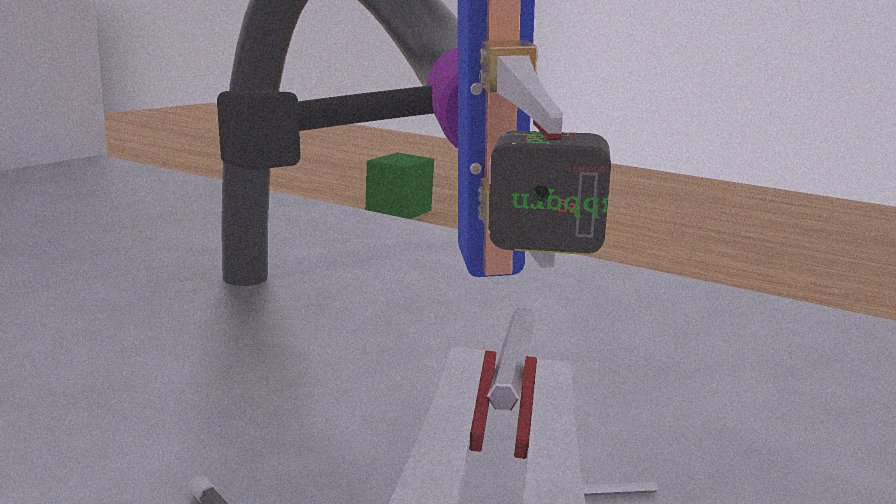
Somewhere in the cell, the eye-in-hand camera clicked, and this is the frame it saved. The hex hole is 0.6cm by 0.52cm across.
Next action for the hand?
Swing the held hex bit's back end 11.4° further from the camera, pivoting on its leading end. Turn it 2.3° clockwise, as seen from its back end. Shift the held hex bit 1 mm to the left and 5 mm nearer to the camera. Then guide it straight in.
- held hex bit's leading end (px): [523, 317]
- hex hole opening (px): [540, 193]
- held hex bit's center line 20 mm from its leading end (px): [515, 347]
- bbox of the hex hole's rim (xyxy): [531, 185, 550, 201]
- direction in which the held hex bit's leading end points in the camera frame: [0.17, -0.21, 0.96]
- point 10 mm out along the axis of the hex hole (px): [538, 204]
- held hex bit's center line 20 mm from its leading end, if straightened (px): [515, 365]
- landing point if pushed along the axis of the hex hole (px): [540, 210]
